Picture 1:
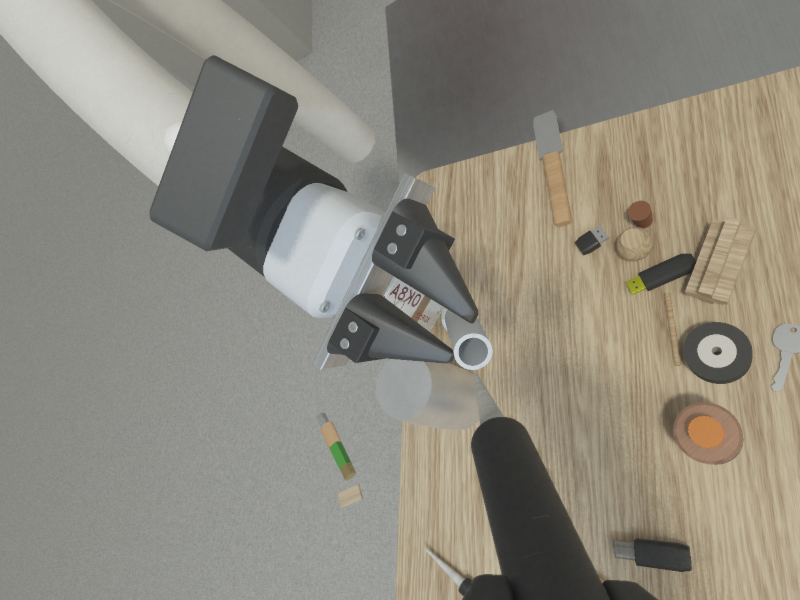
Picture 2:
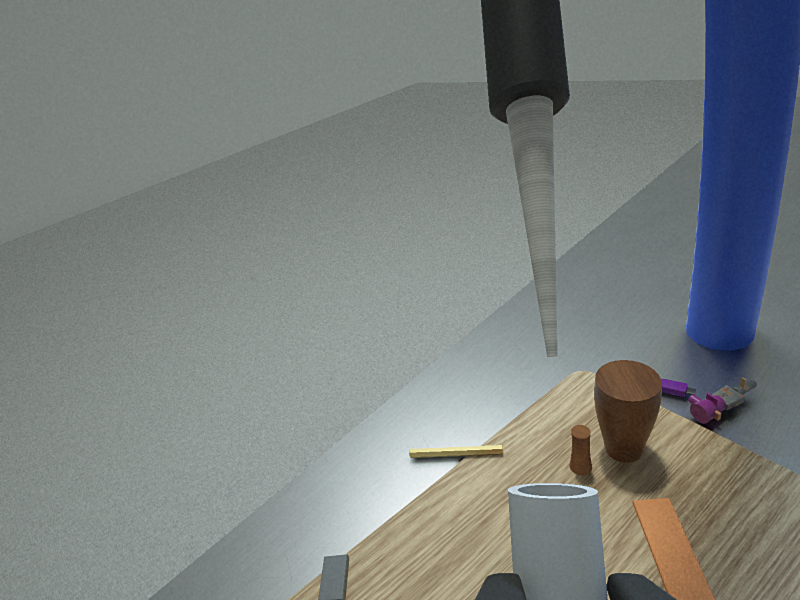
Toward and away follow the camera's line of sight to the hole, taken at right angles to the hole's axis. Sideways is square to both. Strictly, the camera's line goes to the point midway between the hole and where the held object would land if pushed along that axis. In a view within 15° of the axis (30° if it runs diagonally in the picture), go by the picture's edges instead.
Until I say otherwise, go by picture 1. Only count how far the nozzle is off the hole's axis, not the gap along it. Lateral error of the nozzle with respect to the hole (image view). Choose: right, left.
Left
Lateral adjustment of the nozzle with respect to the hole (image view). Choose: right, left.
Right
